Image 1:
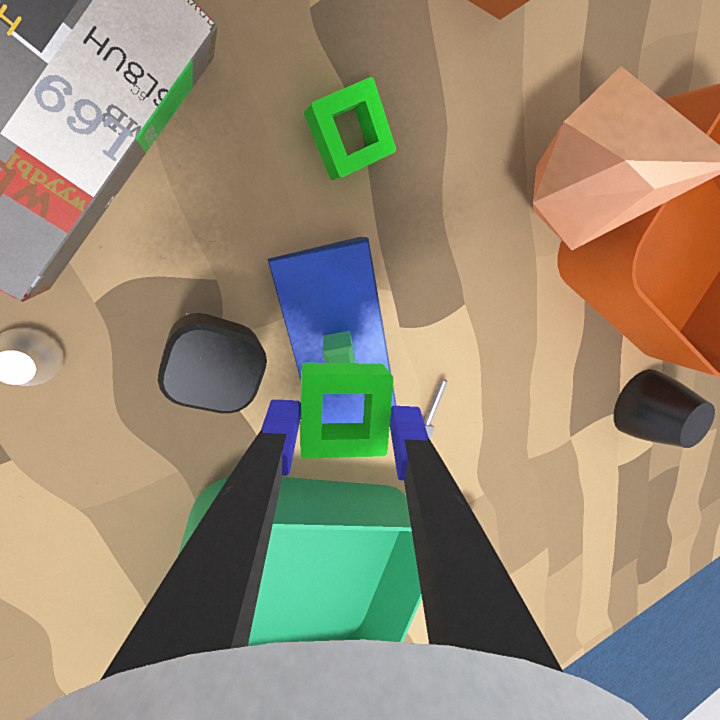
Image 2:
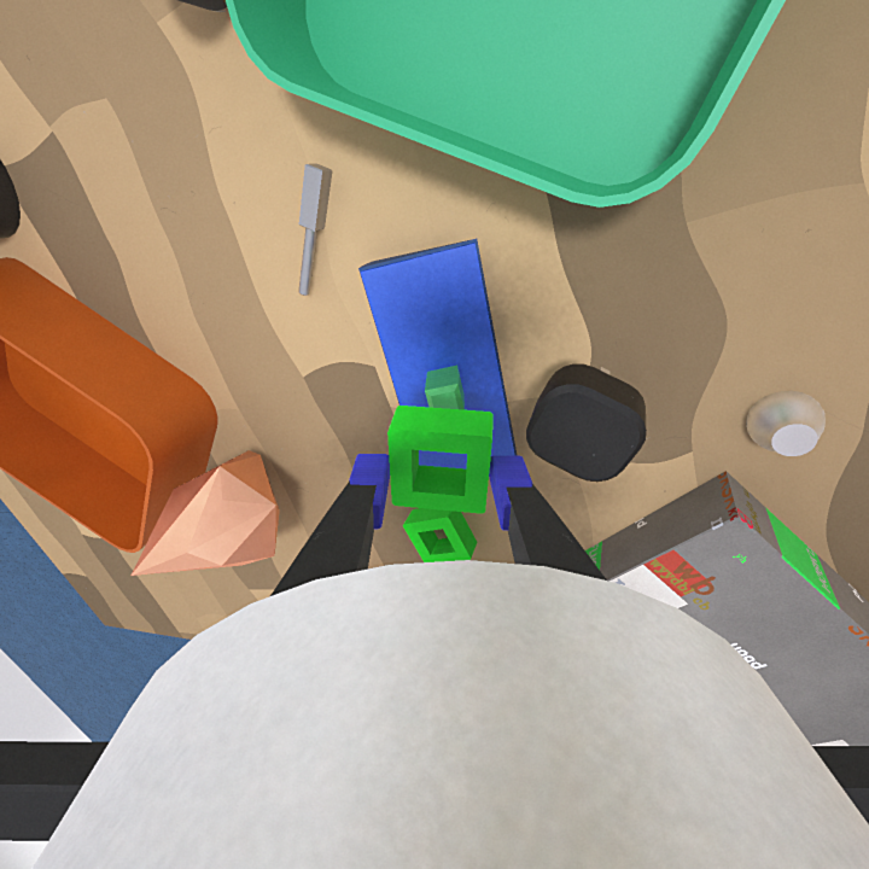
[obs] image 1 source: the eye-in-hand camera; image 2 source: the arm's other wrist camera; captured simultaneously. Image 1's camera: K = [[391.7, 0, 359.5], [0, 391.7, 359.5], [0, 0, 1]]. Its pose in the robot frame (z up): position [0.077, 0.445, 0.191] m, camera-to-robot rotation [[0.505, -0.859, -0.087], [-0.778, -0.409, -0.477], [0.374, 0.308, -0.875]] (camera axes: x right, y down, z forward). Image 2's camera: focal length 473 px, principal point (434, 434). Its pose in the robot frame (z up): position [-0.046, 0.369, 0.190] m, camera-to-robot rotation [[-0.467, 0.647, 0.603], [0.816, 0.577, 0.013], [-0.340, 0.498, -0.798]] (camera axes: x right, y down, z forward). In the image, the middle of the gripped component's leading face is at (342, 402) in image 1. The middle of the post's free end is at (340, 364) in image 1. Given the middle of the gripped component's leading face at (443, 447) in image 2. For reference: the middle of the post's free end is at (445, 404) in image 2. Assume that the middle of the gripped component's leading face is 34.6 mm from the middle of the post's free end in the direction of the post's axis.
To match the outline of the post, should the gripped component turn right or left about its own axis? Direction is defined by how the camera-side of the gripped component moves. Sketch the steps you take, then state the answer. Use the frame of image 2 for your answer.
Across its leading end, its midline runs from (397, 443) to (489, 450)
Matched to the post, that would run from (399, 452) to (489, 441)
So it's rolled about 15° right
Answer: Left
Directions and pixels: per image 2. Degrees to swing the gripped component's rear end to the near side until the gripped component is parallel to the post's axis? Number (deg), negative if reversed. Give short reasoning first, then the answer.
If it were straight, the gripped component would be seen about 29° from end-on
It's seen about 37° from end-on
Its rear end leans 37 - 29 = 8° to the far side, so its leading end points to the near side
Answer: 8
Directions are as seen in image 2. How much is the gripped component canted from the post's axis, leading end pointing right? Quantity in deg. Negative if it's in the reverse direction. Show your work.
Leading end at (443, 447)
10 mm back along its center line: (440, 466)
If it were straight, that would be at (443, 463)
The difference has a component of 2.9 px left
At about 3.27 px/mm, that's 2.9 / 3.27 = 0.9 mm
Its rear end leans asin(0.9 / 10) = 5° that way, so its leading end points right
Answer: 5
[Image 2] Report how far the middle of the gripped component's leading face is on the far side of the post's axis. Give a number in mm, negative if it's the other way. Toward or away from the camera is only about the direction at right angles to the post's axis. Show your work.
Image 2: leading end at (443, 447), post at (445, 404)
Image 1: leading end at (342, 402), post at (340, 364)
Let g be the gap along the axis, d the offset away from image 2's camera, and s the offset to the right in image 2
s ≈ -0.2 mm
In image 2 it looks 13.8 mm out along the axis: 0.4 g + 0.92 d = 13.8
In image 1 it looks 14.0 mm out along the axis: 0.4 g - 0.91 d - 0.08 s = 14.0
Solving: g = 34.7 mm, d = -0.1 mm
Answer: -0.1
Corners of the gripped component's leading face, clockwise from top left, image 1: (301, 362), (385, 363), (379, 438), (299, 440)
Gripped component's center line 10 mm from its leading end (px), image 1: (345, 413)
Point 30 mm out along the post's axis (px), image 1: (341, 395)
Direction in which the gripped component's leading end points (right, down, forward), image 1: [-0.16, -0.26, 0.95]
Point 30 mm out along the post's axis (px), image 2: (444, 440)
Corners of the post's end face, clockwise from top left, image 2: (430, 396), (454, 391), (459, 412), (436, 417)
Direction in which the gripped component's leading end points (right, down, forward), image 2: [0.12, -0.57, 0.81]
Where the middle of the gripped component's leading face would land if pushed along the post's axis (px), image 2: (444, 404)
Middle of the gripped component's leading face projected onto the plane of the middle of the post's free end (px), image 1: (340, 364)
